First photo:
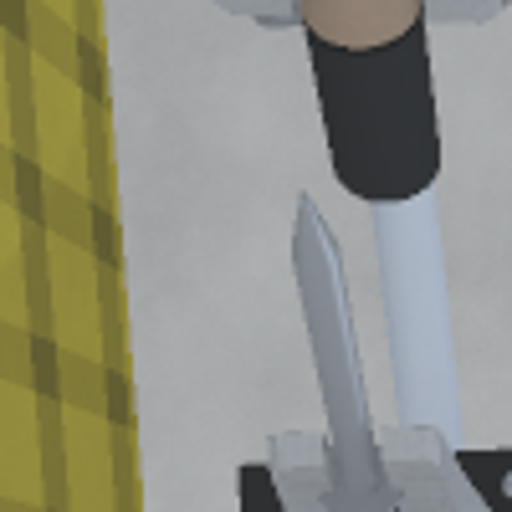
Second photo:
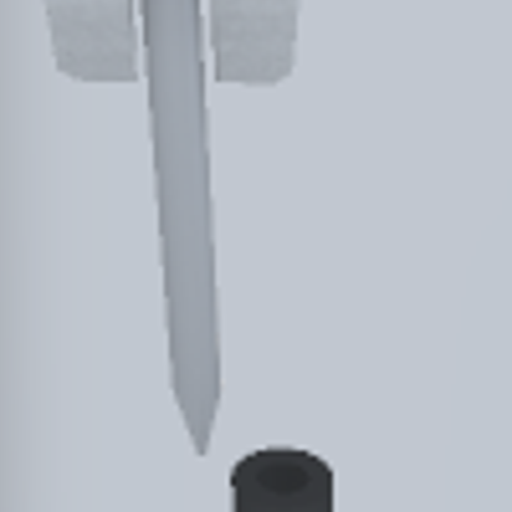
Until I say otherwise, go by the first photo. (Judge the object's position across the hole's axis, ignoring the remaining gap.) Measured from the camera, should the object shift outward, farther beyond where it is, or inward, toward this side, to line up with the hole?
Outward

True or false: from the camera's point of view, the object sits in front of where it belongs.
True

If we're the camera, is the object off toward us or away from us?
toward us

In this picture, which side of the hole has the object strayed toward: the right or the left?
It has strayed toward the left.

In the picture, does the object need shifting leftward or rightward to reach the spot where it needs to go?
It needs shifting rightward.

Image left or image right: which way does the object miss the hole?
Image left
